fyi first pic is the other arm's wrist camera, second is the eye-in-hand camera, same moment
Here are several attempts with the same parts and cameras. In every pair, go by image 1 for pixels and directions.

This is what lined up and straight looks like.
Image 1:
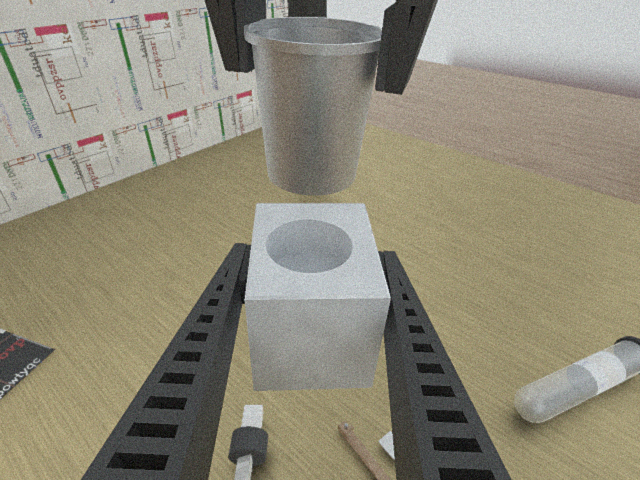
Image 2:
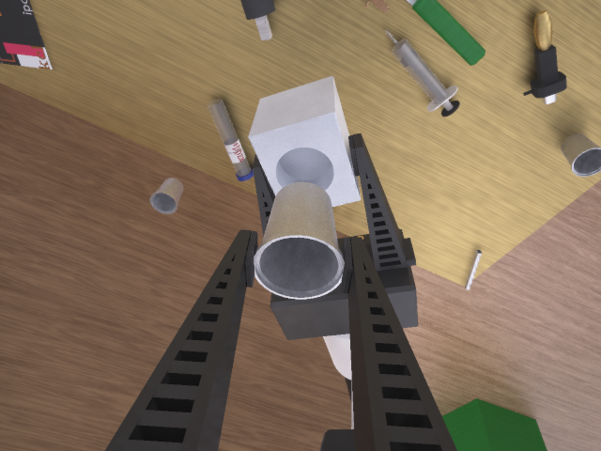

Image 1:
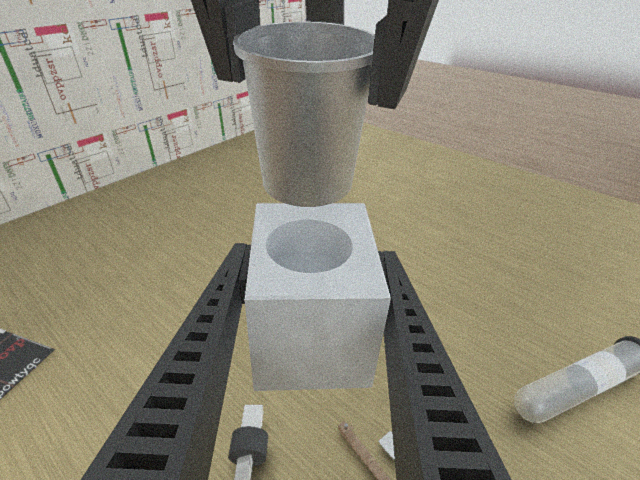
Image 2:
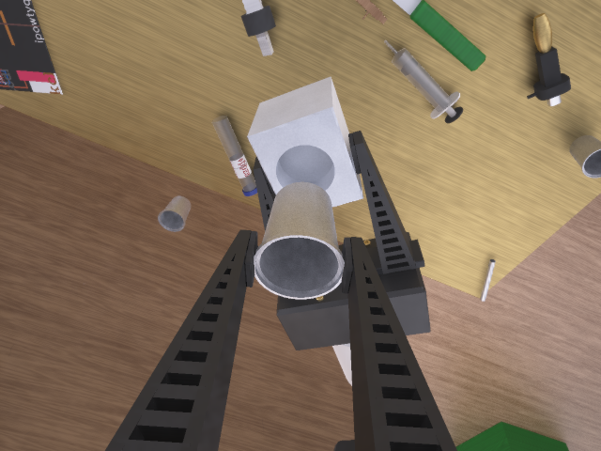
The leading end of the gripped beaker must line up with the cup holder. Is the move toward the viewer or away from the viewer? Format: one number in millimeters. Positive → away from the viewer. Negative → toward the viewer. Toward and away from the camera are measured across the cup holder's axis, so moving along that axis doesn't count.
2.7
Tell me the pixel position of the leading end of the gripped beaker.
[307, 181]
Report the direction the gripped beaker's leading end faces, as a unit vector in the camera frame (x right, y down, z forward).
[-0.03, 0.76, 0.65]

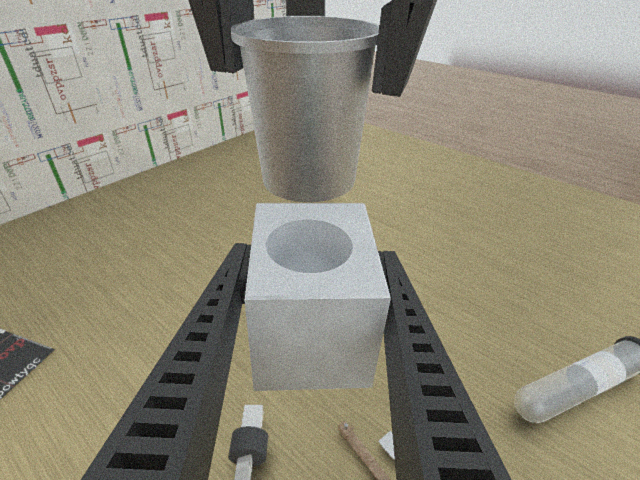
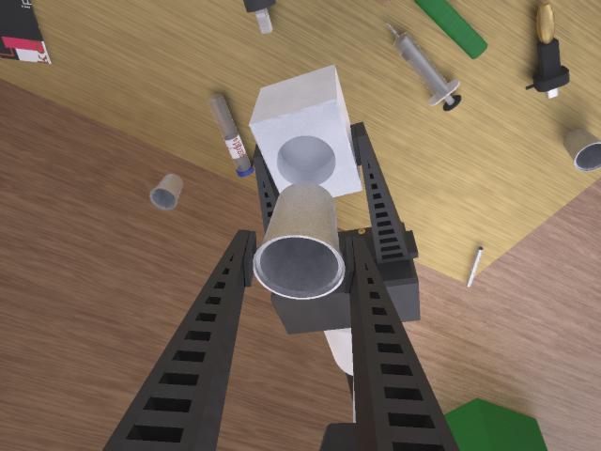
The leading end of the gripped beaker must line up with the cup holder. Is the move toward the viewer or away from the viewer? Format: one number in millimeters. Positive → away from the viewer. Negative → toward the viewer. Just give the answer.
5.6
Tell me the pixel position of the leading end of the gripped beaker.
[309, 178]
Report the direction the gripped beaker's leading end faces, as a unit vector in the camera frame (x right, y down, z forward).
[-0.01, 0.80, 0.59]
